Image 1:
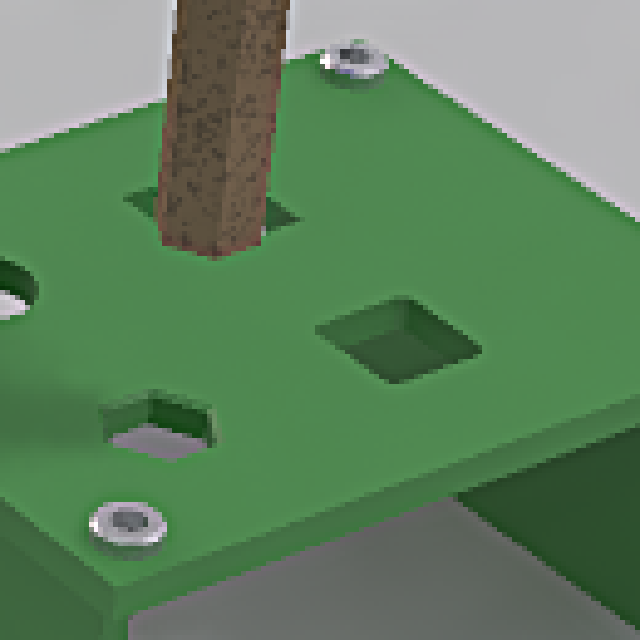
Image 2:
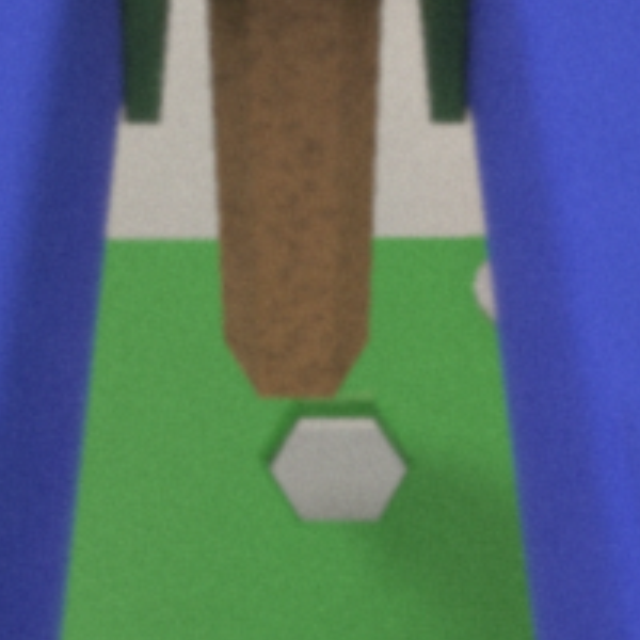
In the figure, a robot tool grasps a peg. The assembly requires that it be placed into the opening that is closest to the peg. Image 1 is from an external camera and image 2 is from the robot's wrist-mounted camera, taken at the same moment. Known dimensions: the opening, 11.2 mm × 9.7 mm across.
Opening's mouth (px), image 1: [160, 423]
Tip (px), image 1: [207, 230]
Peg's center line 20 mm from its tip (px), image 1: [230, 26]
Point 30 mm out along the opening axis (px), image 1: [193, 129]
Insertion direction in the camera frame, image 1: [-0.06, 0.76, 0.64]
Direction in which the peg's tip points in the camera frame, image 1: [-0.06, 0.76, 0.64]
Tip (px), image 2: [296, 340]
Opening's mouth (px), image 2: [338, 456]
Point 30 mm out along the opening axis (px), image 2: [343, 260]
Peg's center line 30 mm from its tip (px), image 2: [295, 107]
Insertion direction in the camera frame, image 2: [0.02, 0.65, 0.76]
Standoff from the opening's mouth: 0.019 m
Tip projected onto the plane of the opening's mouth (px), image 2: [296, 458]
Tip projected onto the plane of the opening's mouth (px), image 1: [186, 413]
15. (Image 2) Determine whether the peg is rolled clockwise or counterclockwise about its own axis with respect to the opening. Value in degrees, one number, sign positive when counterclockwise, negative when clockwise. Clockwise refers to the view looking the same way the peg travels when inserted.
-1
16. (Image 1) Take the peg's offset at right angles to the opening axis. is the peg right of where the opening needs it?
yes
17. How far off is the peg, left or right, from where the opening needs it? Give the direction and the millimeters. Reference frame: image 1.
2 mm right
